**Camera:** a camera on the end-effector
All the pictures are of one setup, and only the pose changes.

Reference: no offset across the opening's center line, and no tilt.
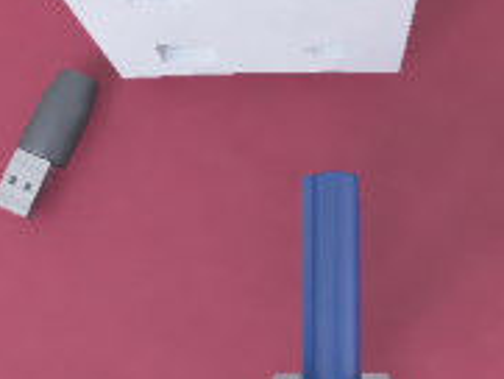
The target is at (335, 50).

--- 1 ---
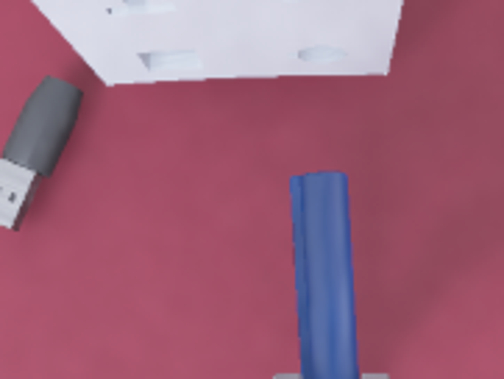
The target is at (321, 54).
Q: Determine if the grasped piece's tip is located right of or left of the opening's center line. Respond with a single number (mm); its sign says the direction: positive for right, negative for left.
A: -0.1
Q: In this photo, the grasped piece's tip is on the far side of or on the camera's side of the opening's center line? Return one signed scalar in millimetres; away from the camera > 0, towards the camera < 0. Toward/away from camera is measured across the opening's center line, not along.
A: 0.0
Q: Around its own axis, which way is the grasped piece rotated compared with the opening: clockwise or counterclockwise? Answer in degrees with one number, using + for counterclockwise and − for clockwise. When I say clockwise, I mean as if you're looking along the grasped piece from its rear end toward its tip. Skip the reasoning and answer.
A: -7
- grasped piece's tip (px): (322, 174)

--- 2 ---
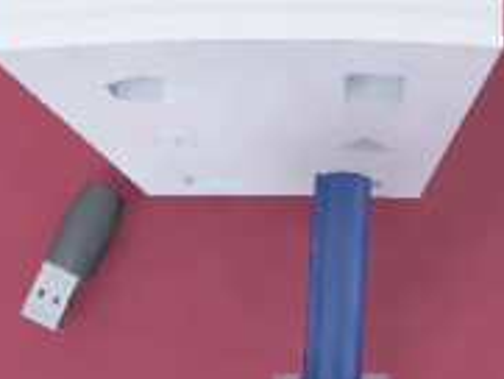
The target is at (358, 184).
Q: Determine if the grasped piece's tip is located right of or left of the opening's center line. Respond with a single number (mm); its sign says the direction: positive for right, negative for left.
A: -2.0
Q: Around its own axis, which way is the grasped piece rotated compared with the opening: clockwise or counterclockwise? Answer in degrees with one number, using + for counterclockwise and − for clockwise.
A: -11
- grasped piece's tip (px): (347, 176)

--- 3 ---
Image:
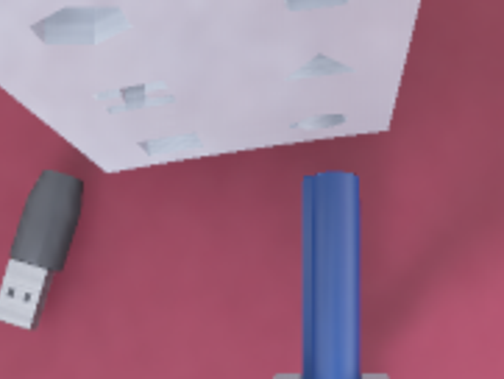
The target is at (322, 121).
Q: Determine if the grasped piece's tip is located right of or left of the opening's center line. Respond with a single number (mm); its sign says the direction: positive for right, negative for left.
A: 0.9
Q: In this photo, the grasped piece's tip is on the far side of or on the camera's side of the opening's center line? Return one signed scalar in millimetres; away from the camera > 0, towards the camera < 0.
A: 1.8
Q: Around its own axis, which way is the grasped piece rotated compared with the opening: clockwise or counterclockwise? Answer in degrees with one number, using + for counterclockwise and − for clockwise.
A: 0
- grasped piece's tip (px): (335, 176)

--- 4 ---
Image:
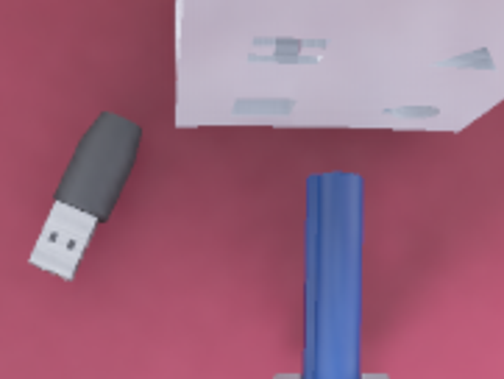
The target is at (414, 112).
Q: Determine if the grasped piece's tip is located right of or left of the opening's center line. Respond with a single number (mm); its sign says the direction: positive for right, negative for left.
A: -13.4
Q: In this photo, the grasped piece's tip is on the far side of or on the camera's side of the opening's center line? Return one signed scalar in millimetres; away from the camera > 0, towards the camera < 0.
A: 0.9
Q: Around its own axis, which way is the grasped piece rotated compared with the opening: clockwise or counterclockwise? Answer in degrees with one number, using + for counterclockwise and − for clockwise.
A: -3
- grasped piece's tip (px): (339, 177)

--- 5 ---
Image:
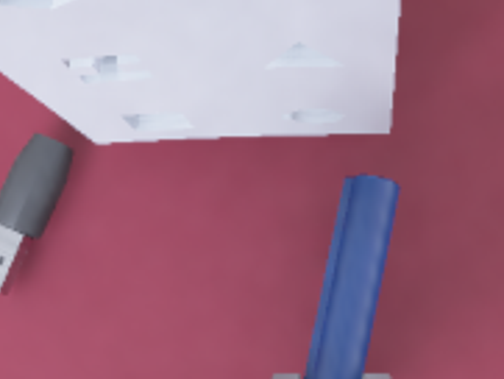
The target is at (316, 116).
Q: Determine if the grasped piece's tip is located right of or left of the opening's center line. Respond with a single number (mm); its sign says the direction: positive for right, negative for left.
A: 10.0
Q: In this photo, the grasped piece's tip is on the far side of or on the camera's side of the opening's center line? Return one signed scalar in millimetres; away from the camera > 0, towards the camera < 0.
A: 10.6
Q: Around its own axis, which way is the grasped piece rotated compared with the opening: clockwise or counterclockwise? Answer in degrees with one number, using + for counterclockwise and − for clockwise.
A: 16
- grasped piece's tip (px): (376, 181)

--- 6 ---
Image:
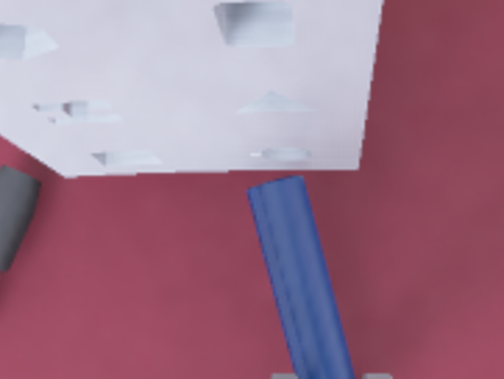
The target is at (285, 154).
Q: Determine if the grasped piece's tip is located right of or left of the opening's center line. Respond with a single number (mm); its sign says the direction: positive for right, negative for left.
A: -1.1
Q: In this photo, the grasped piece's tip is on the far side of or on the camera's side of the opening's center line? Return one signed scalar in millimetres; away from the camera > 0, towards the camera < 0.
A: 4.7
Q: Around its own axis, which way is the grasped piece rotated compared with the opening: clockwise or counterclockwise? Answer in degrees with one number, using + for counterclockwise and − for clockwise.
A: -17
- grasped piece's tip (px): (278, 181)

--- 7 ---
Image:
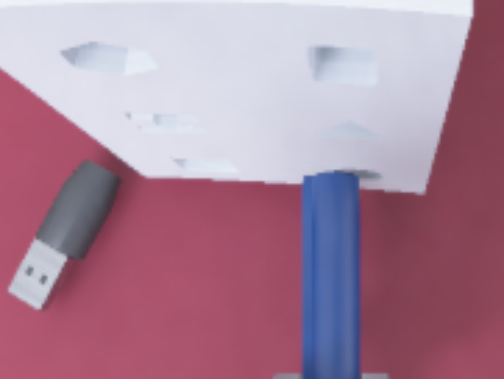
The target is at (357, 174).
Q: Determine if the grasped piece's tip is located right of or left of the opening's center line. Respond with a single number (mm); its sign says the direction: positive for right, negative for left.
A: -3.7
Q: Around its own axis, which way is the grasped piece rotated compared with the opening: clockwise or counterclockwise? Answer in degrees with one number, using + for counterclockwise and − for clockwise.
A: -3
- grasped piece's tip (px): (335, 176)
